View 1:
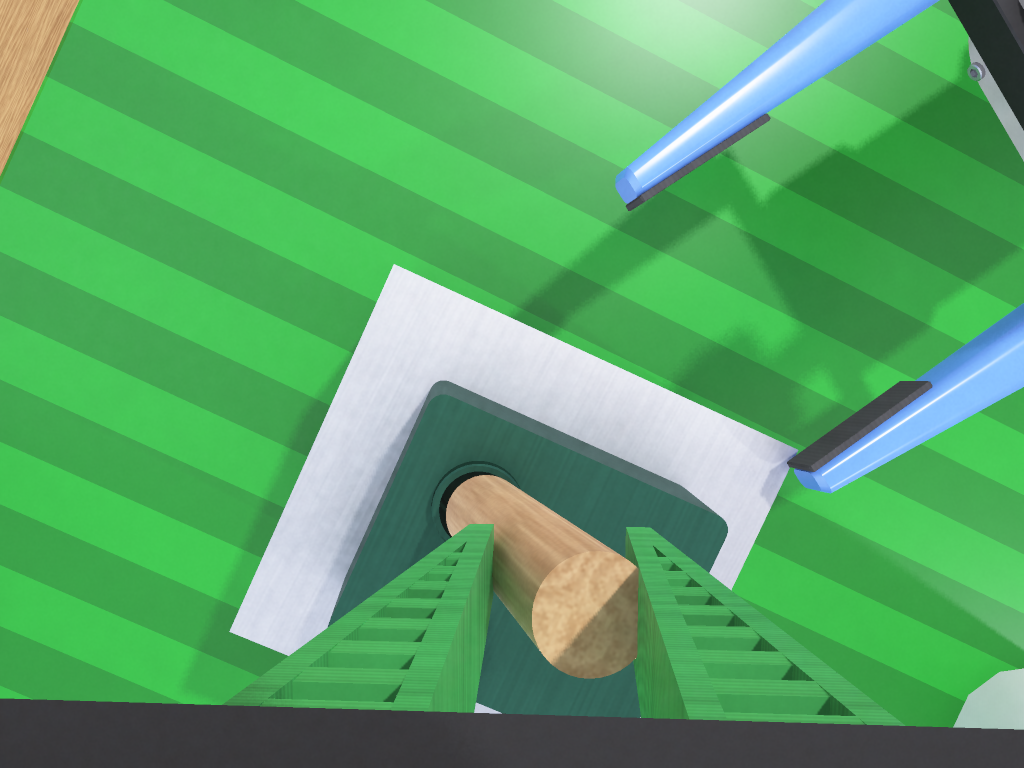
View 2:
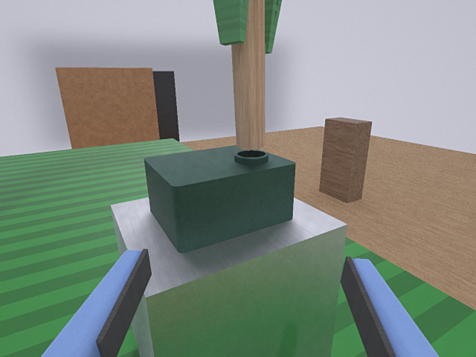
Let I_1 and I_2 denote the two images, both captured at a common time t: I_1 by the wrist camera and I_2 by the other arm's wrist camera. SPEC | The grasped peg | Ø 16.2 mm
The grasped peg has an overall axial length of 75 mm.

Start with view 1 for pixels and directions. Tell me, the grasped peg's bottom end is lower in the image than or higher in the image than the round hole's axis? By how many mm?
0 mm
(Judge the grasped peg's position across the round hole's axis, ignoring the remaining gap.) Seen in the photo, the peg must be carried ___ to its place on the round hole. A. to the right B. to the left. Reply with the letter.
B
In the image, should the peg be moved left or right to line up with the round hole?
Left
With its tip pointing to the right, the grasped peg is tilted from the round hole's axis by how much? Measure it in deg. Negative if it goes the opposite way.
-8
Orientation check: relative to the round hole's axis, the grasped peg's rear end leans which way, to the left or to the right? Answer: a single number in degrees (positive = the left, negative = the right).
-8
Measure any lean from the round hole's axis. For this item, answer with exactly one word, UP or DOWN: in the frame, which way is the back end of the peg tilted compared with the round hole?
UP
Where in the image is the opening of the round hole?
(478, 510)
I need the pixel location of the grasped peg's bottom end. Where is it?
(485, 514)
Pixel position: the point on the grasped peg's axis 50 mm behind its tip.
(545, 569)
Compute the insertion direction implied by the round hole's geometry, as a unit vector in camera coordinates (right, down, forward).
[-0.07, -0.09, 0.99]
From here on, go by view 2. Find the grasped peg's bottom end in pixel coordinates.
(250, 144)
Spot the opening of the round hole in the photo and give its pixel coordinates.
(251, 153)
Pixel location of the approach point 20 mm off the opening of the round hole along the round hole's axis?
(251, 118)
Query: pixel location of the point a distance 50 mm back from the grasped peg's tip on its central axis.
(248, 46)
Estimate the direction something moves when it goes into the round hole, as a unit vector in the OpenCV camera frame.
[0.01, 0.94, 0.33]
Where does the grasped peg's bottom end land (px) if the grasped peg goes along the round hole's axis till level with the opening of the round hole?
(250, 154)
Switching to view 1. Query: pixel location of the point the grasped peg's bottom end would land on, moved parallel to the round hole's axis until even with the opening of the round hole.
(484, 508)
